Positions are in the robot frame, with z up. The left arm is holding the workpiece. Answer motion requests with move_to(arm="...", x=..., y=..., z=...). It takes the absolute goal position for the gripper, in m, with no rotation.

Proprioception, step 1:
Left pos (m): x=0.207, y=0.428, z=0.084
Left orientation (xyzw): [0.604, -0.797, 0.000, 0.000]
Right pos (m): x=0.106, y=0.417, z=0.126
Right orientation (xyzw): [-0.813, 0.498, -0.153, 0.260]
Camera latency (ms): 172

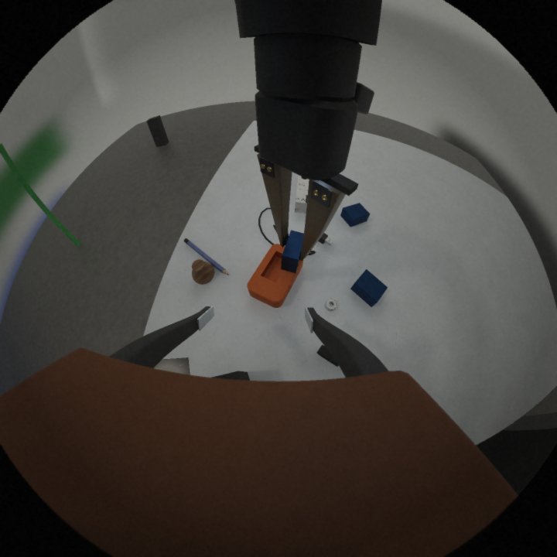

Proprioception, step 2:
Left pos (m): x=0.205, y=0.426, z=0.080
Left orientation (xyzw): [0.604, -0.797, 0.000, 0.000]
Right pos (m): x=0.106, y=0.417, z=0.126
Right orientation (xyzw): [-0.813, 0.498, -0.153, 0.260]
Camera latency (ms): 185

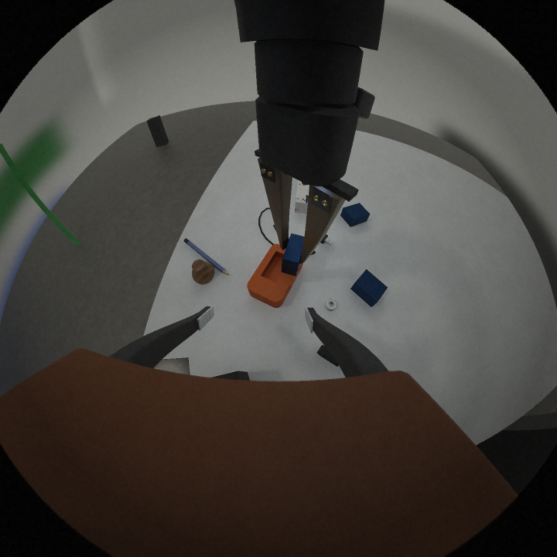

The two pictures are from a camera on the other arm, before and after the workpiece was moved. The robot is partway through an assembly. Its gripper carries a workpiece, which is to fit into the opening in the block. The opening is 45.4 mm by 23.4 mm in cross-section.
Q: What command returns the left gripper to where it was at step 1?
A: move_to(arm="left", x=0.207, y=0.428, z=0.084)
